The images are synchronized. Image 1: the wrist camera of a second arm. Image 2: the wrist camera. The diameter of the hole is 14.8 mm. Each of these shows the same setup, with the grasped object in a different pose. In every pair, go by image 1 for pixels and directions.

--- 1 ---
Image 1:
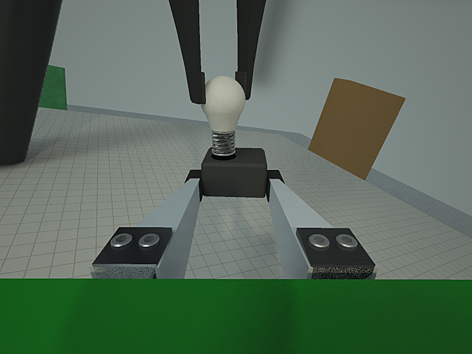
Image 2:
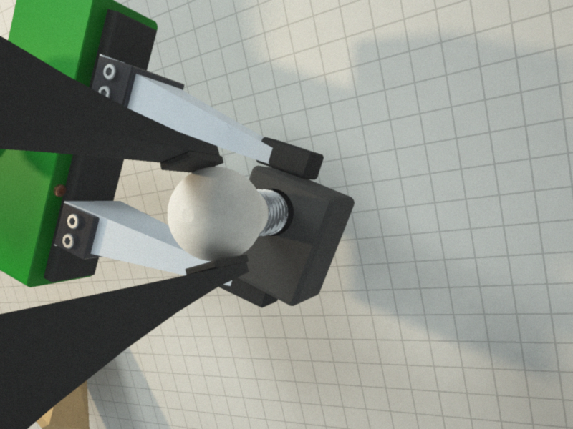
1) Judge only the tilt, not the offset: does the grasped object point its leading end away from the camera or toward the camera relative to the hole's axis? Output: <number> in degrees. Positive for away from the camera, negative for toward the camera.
0

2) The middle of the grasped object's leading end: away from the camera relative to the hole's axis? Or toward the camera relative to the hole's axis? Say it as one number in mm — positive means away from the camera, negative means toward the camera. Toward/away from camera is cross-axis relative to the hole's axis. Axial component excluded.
0.0

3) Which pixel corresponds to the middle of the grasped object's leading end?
[223, 152]

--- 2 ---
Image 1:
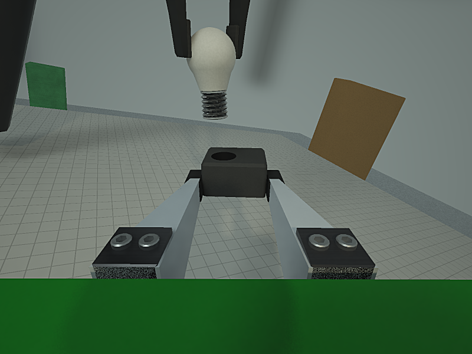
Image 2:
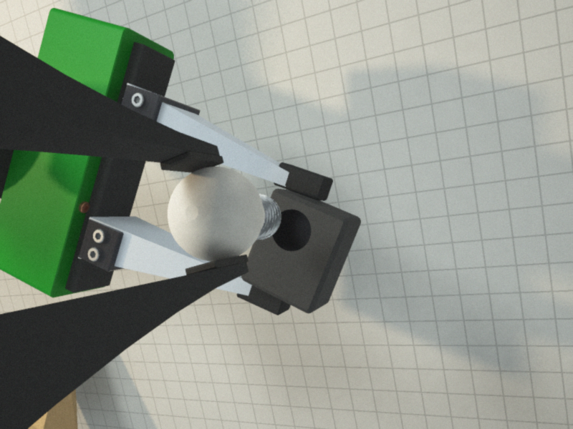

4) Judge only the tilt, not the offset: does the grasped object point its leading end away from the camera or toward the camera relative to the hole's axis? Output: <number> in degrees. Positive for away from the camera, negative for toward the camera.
-1

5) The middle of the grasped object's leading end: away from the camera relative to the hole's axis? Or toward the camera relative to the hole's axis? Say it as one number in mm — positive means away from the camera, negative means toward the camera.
-2.5

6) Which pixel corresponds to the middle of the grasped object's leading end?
[215, 117]

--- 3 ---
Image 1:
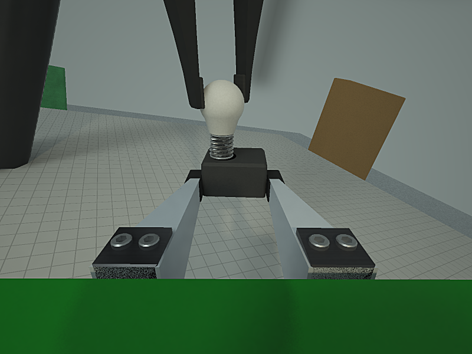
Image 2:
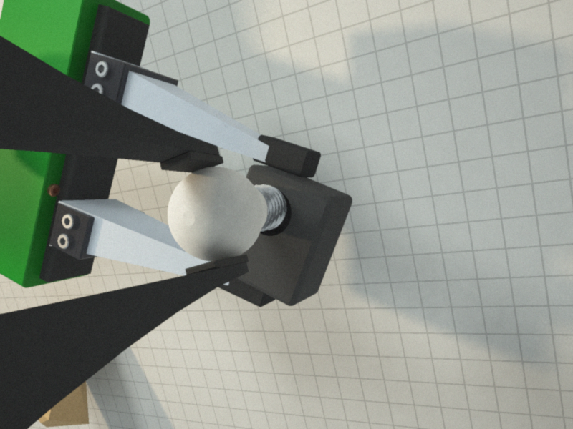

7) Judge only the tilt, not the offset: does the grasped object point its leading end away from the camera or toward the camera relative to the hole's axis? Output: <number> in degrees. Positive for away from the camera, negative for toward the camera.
-1

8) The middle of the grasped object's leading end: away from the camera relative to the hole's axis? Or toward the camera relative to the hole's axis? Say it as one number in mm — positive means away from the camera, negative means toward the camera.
-1.0

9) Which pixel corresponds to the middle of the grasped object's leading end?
[221, 156]

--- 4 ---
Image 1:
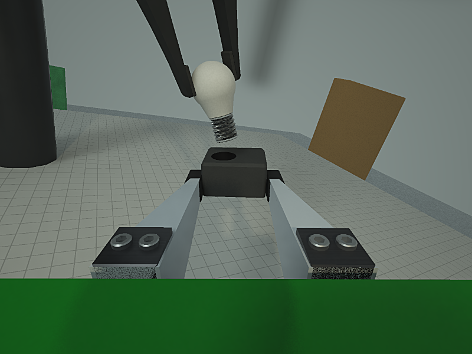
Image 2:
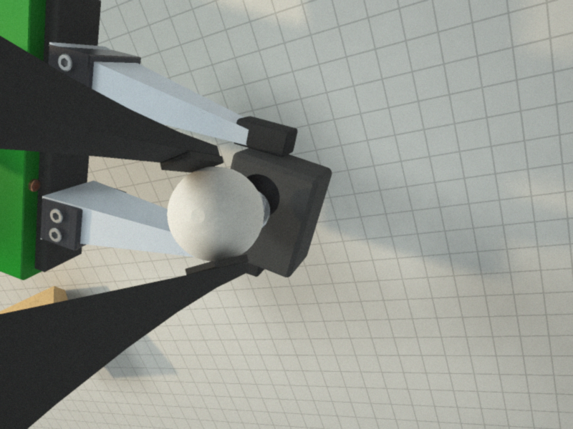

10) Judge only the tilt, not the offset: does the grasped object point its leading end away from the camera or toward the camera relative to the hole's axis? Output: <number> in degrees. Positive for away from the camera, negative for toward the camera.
-3

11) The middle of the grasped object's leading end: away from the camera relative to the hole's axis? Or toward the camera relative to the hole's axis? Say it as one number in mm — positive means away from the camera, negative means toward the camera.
1.3

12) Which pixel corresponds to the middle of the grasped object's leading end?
[227, 138]
